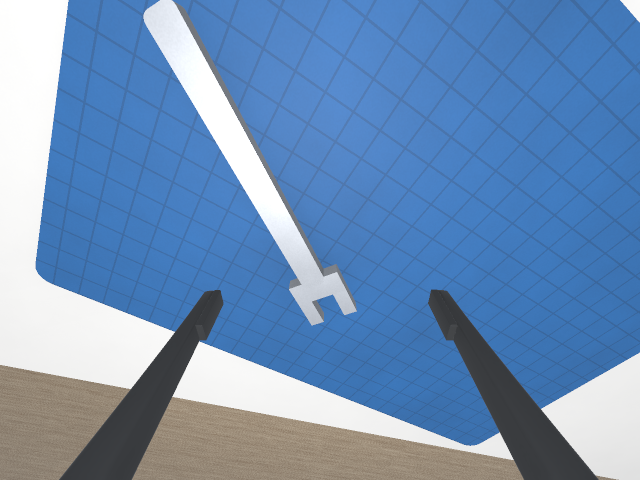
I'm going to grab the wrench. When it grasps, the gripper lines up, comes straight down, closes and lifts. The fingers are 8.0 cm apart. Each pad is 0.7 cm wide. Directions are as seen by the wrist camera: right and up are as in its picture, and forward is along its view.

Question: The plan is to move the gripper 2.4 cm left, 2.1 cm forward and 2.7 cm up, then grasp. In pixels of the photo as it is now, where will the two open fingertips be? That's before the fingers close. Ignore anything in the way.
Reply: [186, 229] and [358, 228]

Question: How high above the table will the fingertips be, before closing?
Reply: 1.6 cm

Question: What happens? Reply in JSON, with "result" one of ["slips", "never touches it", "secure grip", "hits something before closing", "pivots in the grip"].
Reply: {"result": "never touches it"}
